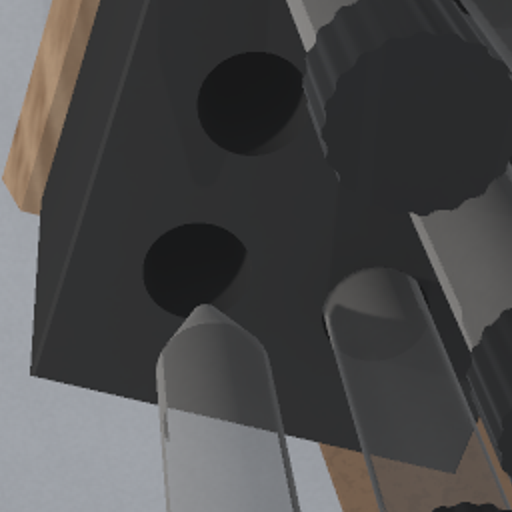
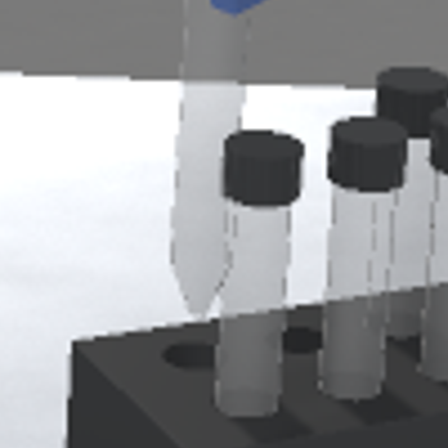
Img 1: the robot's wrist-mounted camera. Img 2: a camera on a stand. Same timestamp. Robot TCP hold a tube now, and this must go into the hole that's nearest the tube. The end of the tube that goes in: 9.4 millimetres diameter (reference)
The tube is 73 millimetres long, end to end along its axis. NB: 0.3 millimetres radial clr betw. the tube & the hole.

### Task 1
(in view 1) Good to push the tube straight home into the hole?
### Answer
Yes. It's lined up and straight, so push it straight in.
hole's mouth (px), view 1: (197, 271)
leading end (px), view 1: (205, 315)
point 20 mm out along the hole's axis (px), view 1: (215, 403)
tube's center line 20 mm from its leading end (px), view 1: (226, 462)
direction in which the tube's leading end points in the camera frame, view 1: [0.00, -0.32, 0.95]
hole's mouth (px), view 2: (195, 356)
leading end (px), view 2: (197, 313)
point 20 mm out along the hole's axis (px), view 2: (203, 233)
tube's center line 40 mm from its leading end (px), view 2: (214, 63)
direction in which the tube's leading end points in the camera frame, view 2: [-0.08, 0.97, 0.24]
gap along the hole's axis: 7.1 mm
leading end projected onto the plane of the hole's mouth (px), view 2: (194, 357)
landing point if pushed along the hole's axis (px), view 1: (199, 273)
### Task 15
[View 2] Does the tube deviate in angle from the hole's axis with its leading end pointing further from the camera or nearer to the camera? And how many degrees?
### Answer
0 degrees
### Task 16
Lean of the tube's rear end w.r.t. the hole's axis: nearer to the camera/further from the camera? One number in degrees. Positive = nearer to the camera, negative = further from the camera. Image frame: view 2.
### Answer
0
